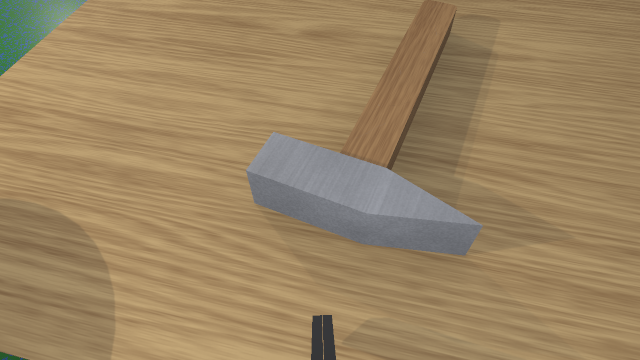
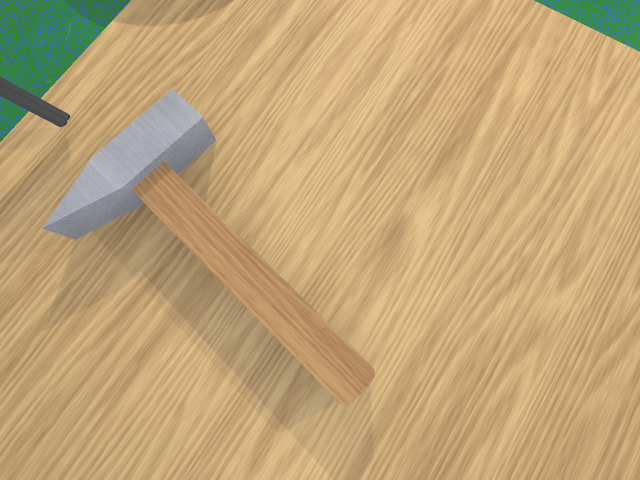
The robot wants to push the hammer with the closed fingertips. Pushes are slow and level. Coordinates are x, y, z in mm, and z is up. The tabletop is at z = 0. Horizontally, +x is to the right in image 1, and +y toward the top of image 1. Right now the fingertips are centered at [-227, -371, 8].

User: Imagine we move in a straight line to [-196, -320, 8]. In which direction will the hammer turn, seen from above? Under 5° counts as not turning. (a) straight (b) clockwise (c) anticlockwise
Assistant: c

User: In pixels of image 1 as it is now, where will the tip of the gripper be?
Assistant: [393, 205]

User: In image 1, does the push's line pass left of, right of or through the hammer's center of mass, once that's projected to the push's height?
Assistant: Right of it
